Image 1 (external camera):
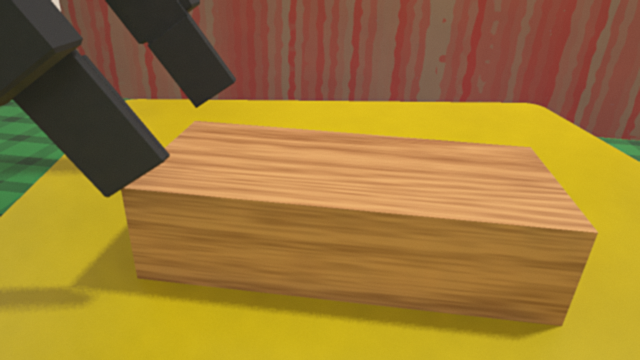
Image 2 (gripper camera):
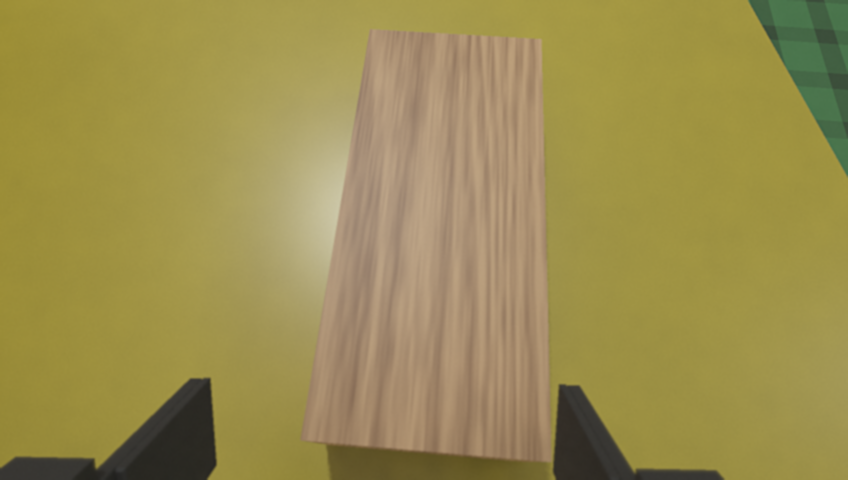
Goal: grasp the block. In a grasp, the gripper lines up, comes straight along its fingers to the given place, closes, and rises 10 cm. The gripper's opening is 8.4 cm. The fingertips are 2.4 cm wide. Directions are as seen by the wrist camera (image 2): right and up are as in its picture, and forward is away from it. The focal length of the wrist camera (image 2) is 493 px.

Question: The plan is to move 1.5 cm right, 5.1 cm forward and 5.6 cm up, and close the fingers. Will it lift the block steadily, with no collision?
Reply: Yes

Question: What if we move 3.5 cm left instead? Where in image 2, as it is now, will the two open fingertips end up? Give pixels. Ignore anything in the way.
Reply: [71, 421] and [411, 427]

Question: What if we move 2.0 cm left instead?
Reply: [135, 420] and [474, 426]

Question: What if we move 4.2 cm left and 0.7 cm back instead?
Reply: [20, 433] and [381, 440]
